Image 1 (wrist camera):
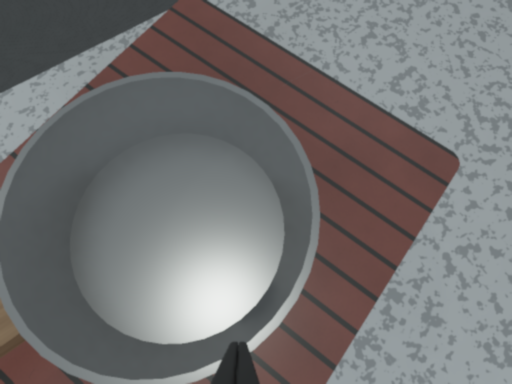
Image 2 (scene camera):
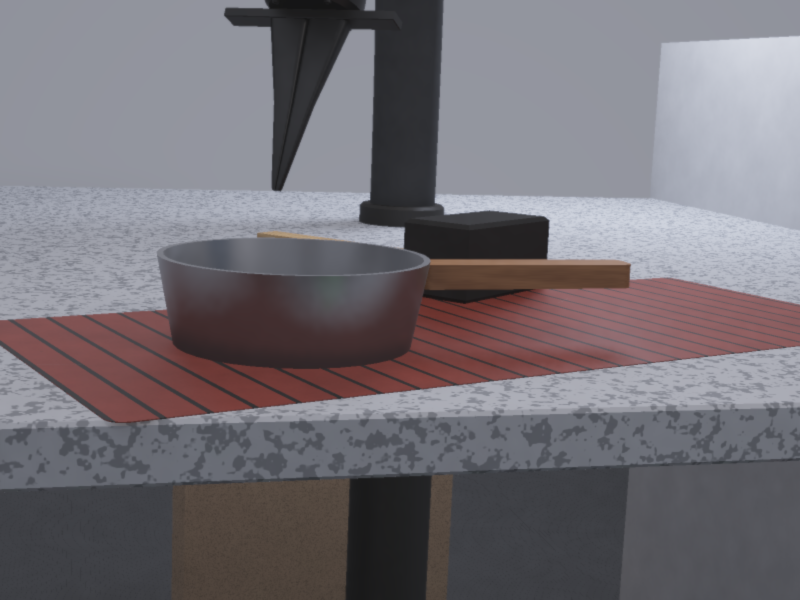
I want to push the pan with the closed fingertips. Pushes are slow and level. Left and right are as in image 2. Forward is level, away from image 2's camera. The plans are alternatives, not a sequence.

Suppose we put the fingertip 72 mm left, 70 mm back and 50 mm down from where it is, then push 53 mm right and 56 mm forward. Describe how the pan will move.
It slides, and turns clockwise by about 25° (seen from above).

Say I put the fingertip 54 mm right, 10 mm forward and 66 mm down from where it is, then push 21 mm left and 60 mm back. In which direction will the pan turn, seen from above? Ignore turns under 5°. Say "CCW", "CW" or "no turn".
no turn

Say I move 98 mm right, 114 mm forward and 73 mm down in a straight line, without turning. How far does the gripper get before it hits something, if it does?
About 130 mm

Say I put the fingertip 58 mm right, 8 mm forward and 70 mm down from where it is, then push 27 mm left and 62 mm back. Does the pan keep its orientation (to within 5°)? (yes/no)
yes

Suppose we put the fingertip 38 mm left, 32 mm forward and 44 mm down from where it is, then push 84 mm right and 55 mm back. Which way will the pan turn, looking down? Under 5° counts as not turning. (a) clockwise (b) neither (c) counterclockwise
a
